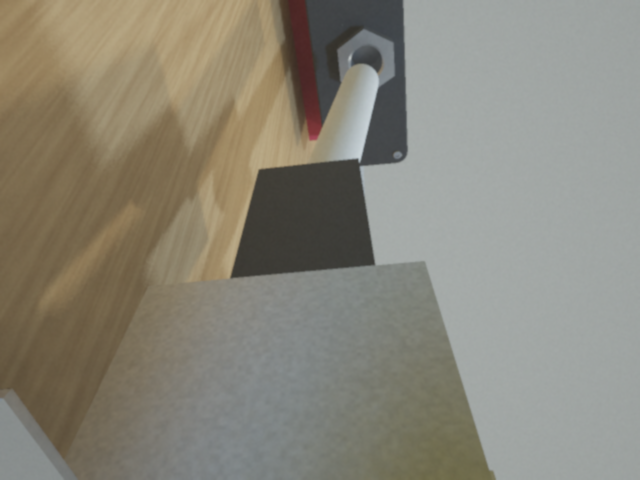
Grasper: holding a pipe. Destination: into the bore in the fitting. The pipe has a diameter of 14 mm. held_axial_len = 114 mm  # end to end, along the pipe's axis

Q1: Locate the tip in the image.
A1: [361, 81]
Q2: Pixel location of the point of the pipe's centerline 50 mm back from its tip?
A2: [344, 131]
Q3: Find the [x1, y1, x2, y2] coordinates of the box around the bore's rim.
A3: [350, 45, 382, 79]
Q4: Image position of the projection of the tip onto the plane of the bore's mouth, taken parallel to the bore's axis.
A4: [361, 63]
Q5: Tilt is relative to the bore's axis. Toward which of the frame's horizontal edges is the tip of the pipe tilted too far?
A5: Toward the top edge
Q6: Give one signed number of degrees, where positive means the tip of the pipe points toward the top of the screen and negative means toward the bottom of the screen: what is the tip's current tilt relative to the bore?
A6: 1.7
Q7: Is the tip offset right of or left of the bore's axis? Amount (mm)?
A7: left, 2 mm
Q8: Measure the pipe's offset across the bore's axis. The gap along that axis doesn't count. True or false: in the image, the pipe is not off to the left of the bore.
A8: False
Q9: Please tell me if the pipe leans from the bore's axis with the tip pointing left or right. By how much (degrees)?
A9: right, 5.8°
